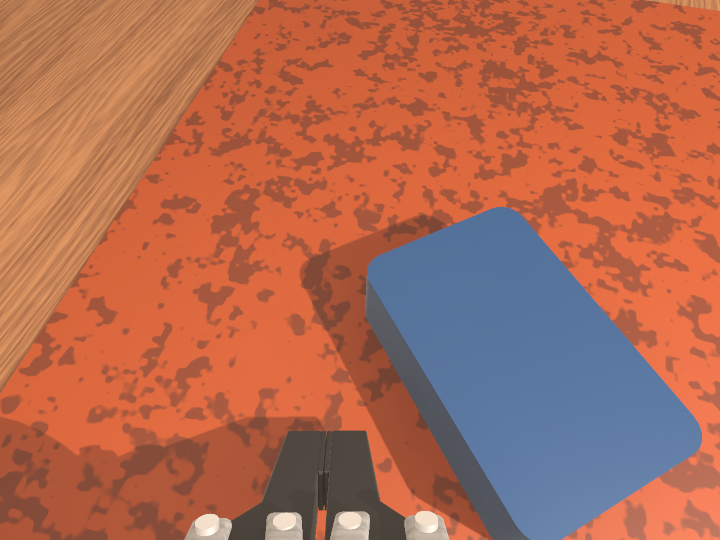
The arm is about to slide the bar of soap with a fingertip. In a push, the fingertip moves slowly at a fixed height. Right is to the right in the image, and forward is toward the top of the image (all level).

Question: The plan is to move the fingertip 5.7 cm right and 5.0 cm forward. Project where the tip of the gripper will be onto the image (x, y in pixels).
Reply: (502, 295)

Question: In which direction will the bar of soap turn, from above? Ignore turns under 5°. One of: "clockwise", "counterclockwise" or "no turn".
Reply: clockwise

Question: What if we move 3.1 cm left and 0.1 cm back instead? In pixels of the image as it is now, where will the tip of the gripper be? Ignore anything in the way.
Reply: (215, 453)

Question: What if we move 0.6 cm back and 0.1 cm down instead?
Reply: (327, 470)

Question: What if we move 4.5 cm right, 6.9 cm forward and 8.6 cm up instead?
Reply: (536, 14)
